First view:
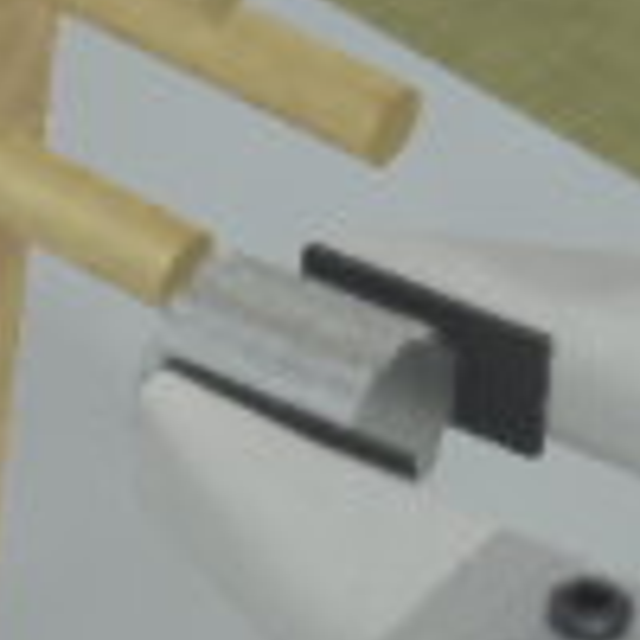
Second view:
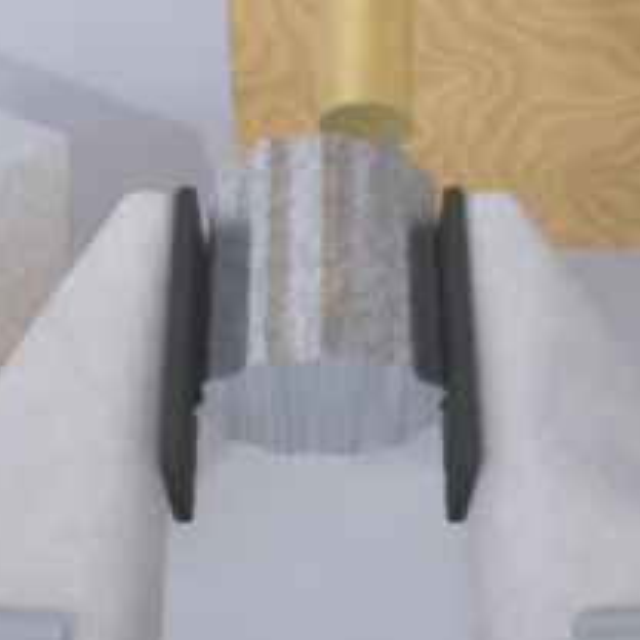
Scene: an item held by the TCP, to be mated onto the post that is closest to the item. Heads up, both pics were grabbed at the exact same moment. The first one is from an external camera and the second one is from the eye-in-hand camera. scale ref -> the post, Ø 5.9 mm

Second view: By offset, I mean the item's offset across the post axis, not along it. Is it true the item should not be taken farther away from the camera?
Yes

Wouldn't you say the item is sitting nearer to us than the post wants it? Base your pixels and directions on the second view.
No

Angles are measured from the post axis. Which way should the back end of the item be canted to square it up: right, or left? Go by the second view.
It should be canted left.
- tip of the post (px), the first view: [187, 273]
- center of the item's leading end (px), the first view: [197, 357]
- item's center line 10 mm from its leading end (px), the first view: [332, 414]
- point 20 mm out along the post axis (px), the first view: [453, 414]
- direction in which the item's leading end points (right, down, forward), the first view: [-0.73, -0.34, 0.60]
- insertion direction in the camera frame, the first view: [-0.70, -0.43, 0.57]
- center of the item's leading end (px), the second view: [321, 198]
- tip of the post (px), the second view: [365, 127]
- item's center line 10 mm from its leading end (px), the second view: [321, 342]
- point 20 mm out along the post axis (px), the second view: [358, 441]
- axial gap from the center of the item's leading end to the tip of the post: 3.1 mm
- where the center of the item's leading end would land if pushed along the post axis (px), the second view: [323, 154]
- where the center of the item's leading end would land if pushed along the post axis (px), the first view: [156, 335]

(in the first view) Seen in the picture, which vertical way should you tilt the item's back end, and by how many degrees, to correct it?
Down, 5°

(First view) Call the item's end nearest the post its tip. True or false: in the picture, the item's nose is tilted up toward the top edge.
False

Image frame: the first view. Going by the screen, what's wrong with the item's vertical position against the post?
It's low
